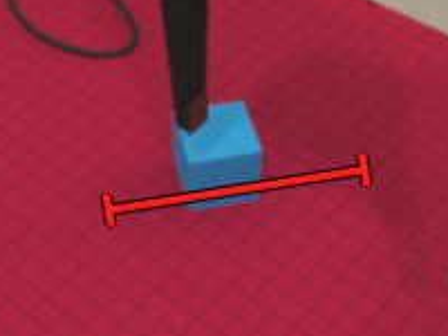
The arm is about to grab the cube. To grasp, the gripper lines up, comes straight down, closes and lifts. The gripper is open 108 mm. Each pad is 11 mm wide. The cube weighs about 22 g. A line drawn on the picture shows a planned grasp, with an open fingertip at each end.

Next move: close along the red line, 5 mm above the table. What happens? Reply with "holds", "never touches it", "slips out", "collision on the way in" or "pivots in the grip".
holds
